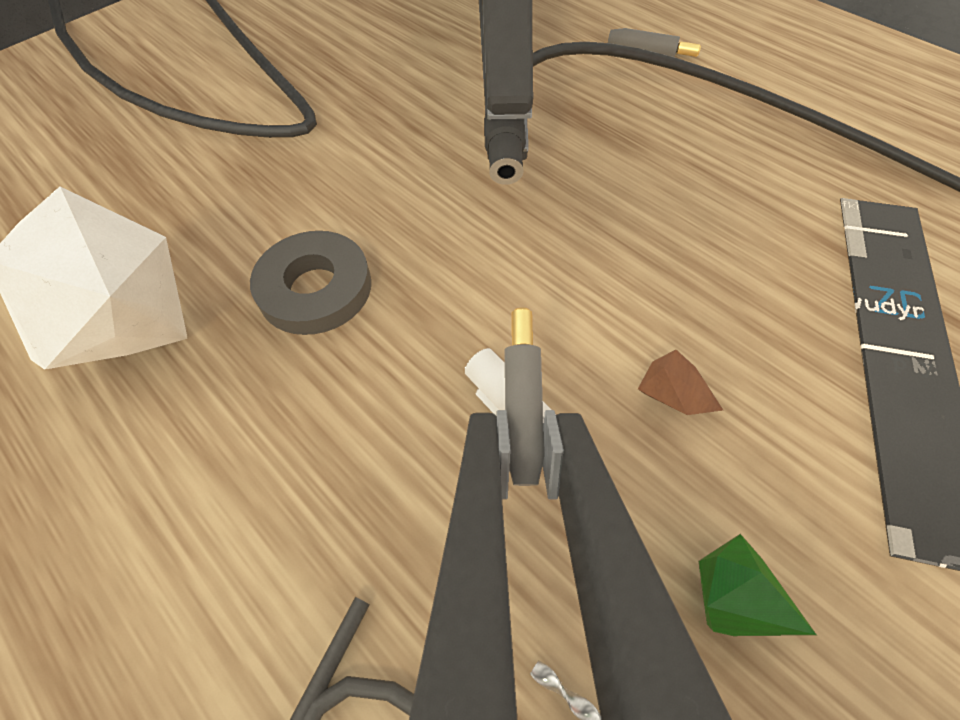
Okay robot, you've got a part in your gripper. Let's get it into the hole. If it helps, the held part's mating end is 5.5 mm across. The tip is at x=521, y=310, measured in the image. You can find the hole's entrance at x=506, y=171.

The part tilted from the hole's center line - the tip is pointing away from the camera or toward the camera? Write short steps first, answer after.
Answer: If it were straight, the part would be seen about 57° from end-on
It's seen about 69° from end-on
Its rear end leans 69 - 57 = 12° away from the camera, so its tip points toward the camera
Answer: toward
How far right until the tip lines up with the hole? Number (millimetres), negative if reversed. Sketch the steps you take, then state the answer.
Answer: Tip at x=521, y=310, hole at x=506, y=171
Gap along the axis ≈ 61.0 mm
Pushed straight in, it lands at x=513, y=147
Its miss has a component of 7.8 px right
Scale that way ≈ 3.11 px/mm
Offset = 7.8 / 3.11 = 2.5 mm
Answer: -2.5
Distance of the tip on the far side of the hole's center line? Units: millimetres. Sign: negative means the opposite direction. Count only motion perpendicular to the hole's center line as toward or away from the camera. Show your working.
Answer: Tip at x=521, y=310, hole at x=506, y=171
Gap along the axis ≈ 61.0 mm
Pushed straight in, it lands at x=513, y=147
Its miss has a component of 24.1 px toward the camera
Scale that way ≈ 2.42 px/mm
Offset = 24.1 / 2.42 = 10.0 mm
Answer: -10.0
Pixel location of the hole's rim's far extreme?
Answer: x=506, y=178
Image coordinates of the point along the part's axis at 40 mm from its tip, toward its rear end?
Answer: x=525, y=463
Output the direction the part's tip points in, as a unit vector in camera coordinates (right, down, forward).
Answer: [0.00, -0.96, 0.28]
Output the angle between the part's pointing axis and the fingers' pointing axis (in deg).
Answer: 43°
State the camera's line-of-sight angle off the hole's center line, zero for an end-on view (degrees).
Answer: 44°
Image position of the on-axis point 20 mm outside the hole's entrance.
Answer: x=508, y=218
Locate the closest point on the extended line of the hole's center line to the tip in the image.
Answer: x=513, y=330
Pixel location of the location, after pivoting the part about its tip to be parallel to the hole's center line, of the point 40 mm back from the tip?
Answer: x=529, y=456
